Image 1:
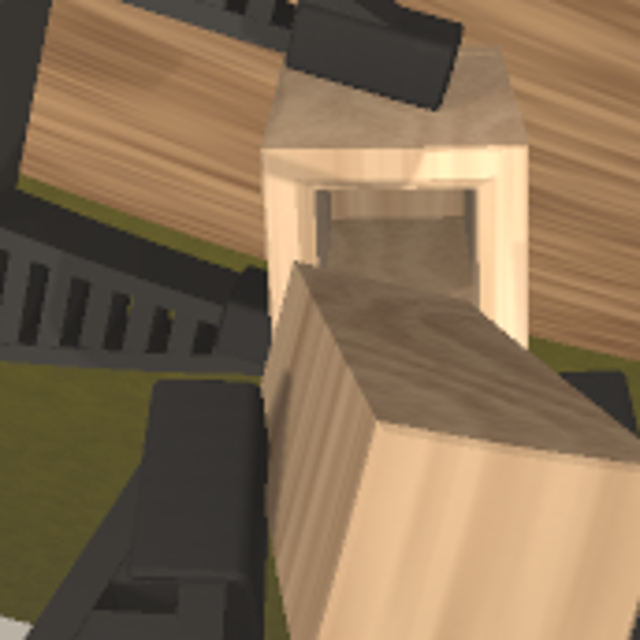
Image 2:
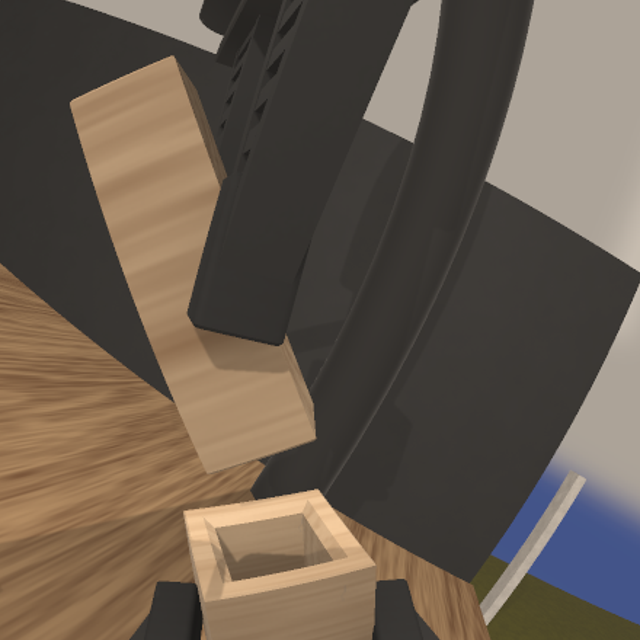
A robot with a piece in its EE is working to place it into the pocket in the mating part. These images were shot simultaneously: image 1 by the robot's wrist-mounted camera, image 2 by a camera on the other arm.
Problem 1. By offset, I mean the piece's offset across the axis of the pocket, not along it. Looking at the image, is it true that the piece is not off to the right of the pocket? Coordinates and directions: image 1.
Yes
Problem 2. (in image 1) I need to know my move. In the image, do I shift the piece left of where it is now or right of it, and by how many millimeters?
Right of it, 4 mm
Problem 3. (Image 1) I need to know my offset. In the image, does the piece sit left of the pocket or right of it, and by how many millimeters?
Left of it, 4 mm
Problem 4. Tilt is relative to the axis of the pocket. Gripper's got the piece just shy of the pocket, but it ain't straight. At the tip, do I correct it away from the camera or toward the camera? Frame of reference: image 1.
Toward
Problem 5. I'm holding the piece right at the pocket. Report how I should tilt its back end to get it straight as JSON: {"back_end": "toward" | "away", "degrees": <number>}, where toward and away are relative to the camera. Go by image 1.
{"back_end": "away", "degrees": 17}
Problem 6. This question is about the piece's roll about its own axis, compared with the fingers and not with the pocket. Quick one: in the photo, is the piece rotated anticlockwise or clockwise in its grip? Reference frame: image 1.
It's rotated clockwise in its grip.
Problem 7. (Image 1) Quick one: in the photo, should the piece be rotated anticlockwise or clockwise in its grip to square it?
It should be rotated anticlockwise in its grip.
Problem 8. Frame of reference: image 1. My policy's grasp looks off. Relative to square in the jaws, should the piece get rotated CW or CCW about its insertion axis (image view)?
CCW
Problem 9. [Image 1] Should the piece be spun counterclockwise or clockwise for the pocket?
Counterclockwise
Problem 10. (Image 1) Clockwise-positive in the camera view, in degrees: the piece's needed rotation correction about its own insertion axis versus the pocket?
-17°
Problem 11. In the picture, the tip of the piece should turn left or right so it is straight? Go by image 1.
right
